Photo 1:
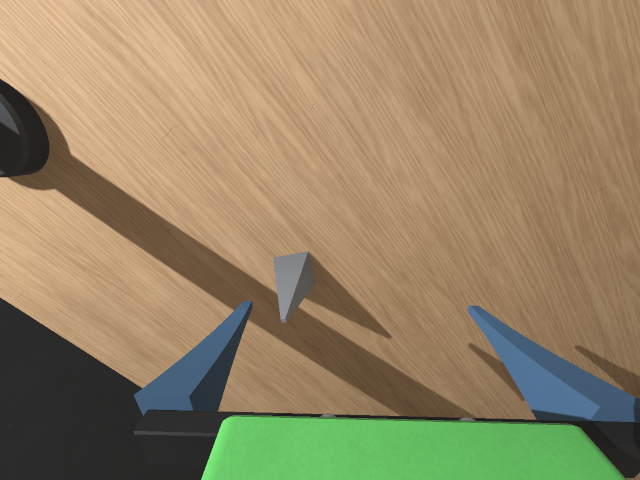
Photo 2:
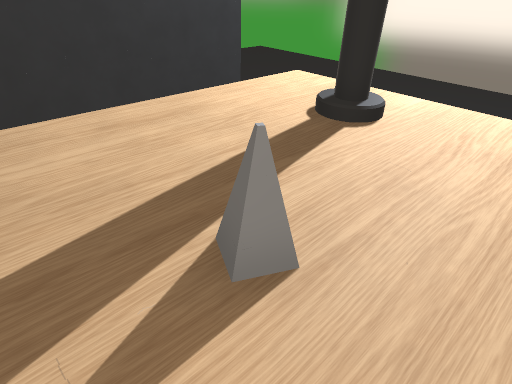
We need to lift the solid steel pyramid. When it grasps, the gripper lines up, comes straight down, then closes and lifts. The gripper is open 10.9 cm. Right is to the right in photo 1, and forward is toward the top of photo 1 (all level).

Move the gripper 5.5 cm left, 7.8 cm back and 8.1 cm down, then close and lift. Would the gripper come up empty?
Yes

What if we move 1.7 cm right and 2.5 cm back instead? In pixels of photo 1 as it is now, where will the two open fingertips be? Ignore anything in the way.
(288, 340) and (489, 344)

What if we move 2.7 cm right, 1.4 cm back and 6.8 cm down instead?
(312, 263) and (450, 266)

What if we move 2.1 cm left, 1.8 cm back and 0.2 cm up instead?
(215, 333) and (422, 337)

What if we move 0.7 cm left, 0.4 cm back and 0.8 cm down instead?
(244, 301) and (445, 304)
